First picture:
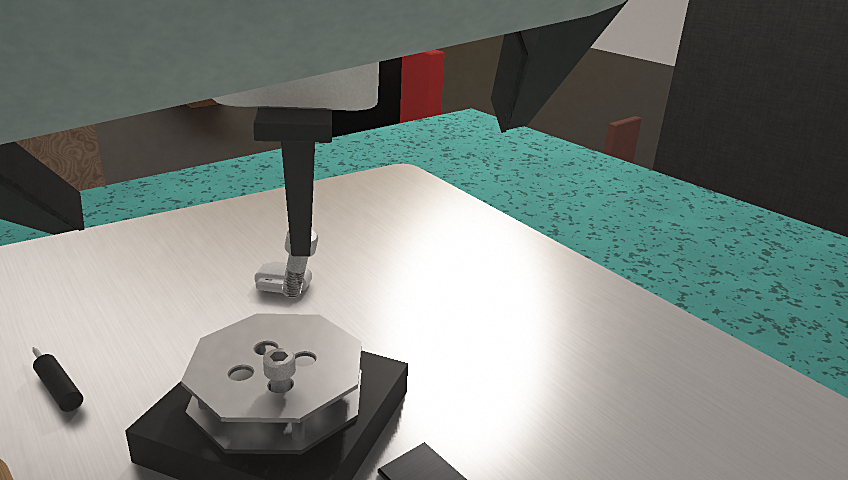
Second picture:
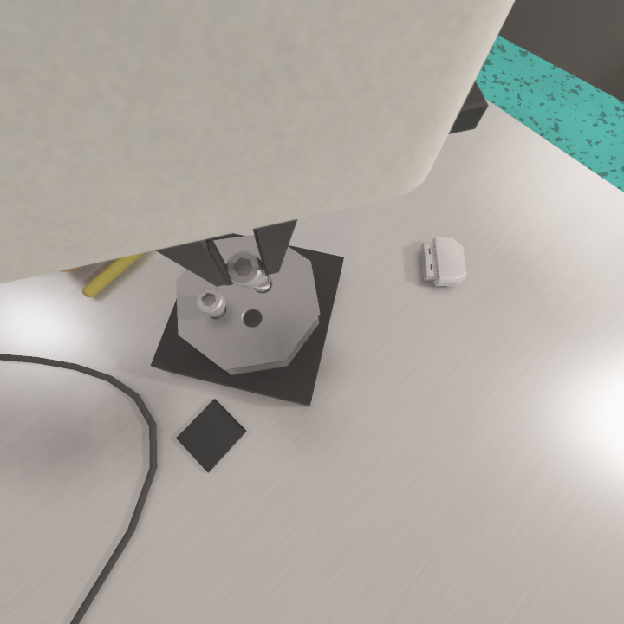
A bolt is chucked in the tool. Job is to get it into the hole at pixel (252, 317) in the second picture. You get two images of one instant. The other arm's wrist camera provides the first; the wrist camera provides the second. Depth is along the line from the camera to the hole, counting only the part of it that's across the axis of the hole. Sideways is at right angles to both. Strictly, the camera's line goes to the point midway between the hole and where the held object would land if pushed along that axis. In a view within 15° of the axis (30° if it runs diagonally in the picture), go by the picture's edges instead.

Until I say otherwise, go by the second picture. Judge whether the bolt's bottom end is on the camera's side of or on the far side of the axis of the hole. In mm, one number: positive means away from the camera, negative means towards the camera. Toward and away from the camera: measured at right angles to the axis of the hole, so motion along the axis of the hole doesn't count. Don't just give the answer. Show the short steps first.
The second picture: leading end at (261, 282), hole at (252, 317)
The first picture: leading end at (291, 292), hole at (304, 358)
Let g be the gap along the axis, d the offset away from the second picture's camera, and s the offset to the right in the second picture
s ≈ 10.3 mm
In the second picture it looks 11.2 mm out along the axis: 0.34 g + 0.94 d - 0.08 s = 11.2
In the first picture it looks 27.7 mm out along the axis: 0.8 g - 0.07 d + 0.6 s = 27.7
Solving: g = 27.2 mm, d = 3.0 mm
Answer: 3.0

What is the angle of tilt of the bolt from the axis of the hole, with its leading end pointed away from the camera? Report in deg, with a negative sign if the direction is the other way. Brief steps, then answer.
Leading end at (261, 282)
20 mm back along its center line: (250, 273)
If it were straight, that would be at (254, 261)
The difference has a component of 8.6 px towards the camera
At about 2.43 px/mm, that's 8.6 / 2.43 = 3.5 mm
Its rear end leans asin(3.5 / 20) = 10° that way, so its leading end points away from the camera
Answer: 10
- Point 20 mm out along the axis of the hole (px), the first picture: (302, 319)
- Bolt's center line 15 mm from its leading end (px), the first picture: (296, 263)
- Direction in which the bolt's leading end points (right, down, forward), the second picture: [0.07, 0.09, 0.99]
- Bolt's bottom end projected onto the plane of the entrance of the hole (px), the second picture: (269, 304)
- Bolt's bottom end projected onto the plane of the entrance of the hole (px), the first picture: (293, 345)
